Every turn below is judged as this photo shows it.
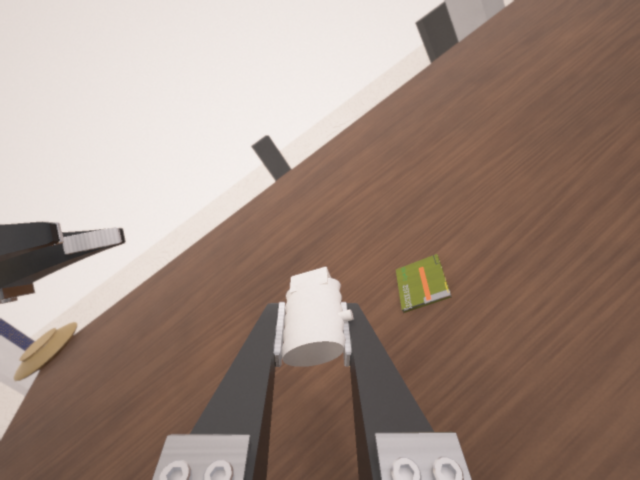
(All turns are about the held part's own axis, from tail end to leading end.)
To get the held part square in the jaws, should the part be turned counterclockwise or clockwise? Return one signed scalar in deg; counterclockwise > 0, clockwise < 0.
-20.2

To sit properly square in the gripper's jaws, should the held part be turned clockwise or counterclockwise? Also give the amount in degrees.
20.2 deg clockwise

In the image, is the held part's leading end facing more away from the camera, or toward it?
away
